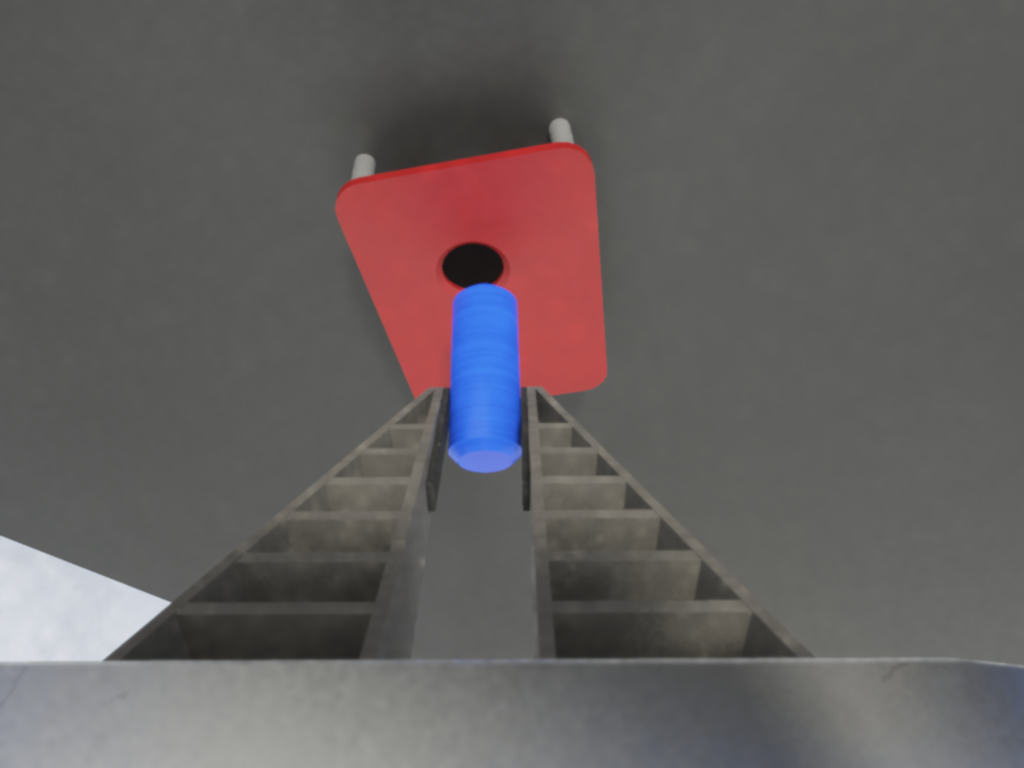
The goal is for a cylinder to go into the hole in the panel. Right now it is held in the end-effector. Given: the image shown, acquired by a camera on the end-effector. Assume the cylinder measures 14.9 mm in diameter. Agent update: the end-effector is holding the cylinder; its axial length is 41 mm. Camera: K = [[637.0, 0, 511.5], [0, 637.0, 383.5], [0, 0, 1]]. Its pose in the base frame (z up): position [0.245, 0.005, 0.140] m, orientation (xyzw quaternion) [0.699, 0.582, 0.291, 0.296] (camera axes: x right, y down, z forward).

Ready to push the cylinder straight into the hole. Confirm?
Not yet. Tilt the cylinder's back end 2° right and 11° closer to the camera, pivoting on its tip. Move the cylinder 2.6 mm left and 2.6 mm farther from the camera. Then push it straight in.
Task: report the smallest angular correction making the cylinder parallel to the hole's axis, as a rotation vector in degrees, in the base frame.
[-4, -10, 0]
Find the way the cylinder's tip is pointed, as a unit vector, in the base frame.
[-0.18, 0.07, -0.98]
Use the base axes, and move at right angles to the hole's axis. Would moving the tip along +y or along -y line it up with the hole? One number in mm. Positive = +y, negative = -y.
-3.0
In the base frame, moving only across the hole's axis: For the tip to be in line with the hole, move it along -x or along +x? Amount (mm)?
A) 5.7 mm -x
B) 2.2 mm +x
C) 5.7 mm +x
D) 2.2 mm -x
B
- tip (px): (485, 298)
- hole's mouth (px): (473, 272)
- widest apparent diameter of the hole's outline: 62 px
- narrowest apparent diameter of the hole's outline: 49 px
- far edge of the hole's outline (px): (474, 295)
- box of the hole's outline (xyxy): [442, 246, 504, 295]
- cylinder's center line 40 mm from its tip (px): (485, 457)
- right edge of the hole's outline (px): (504, 270)
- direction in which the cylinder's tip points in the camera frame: [-0.02, -0.86, 0.50]
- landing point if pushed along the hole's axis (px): (483, 263)
